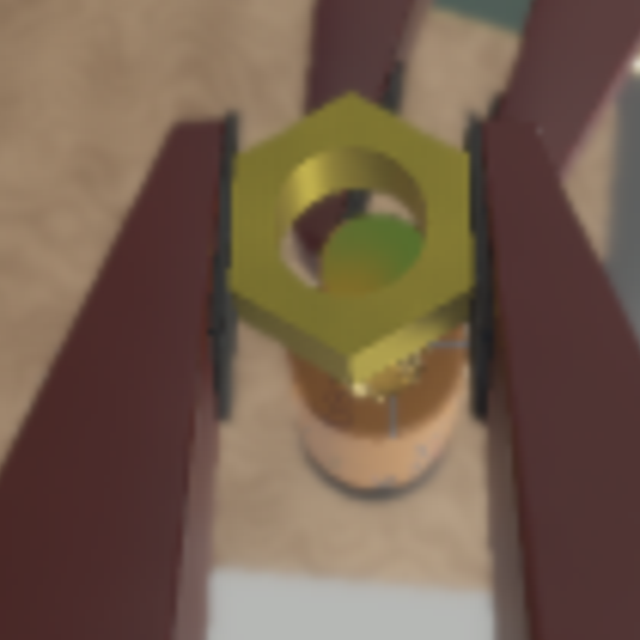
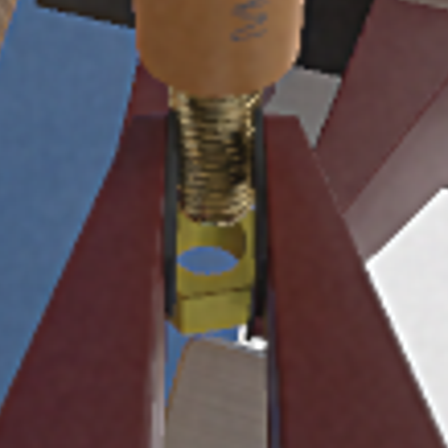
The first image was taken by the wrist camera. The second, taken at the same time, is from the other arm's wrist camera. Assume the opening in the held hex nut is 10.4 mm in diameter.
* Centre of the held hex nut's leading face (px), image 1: [353, 258]
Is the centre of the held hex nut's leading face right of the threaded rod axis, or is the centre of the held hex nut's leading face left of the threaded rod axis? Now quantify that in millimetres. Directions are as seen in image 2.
0.7 mm left
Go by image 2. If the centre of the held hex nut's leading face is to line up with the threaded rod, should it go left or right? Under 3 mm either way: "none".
none
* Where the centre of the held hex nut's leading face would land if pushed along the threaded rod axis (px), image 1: [354, 314]
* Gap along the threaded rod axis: 14.3 mm
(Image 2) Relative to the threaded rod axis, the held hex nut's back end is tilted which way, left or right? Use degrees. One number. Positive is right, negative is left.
-1
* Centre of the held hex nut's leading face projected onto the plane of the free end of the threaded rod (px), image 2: [208, 167]
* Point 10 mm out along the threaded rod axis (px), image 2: [212, 247]
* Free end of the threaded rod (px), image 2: [213, 195]
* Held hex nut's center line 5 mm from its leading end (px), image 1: [352, 236]
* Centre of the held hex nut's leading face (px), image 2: [207, 240]
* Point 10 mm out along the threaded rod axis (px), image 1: [380, 226]
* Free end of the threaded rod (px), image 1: [378, 267]
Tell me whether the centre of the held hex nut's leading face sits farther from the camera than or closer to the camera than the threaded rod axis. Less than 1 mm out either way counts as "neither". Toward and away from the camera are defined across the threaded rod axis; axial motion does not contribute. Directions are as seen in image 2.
Farther
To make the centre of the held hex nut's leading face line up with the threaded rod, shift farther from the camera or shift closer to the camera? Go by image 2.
Closer
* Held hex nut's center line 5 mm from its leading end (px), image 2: [206, 263]
